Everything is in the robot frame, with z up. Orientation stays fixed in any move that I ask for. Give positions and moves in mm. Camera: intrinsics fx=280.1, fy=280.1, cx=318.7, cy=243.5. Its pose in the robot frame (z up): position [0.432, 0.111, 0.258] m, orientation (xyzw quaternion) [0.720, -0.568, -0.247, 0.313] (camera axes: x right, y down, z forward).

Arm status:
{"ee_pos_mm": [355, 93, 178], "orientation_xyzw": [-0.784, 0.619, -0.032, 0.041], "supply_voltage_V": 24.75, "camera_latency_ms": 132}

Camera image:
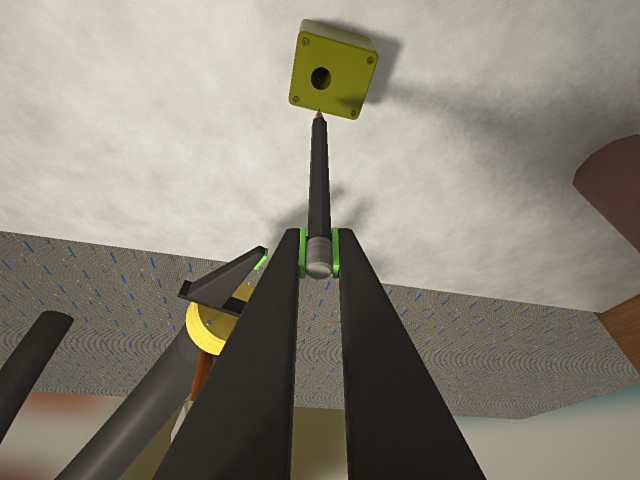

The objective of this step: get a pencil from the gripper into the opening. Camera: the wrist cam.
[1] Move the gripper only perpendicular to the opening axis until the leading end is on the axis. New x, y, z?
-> [367, 94, 178]
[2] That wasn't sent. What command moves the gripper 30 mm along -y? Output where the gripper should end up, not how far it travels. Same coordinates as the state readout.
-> [355, 63, 178]
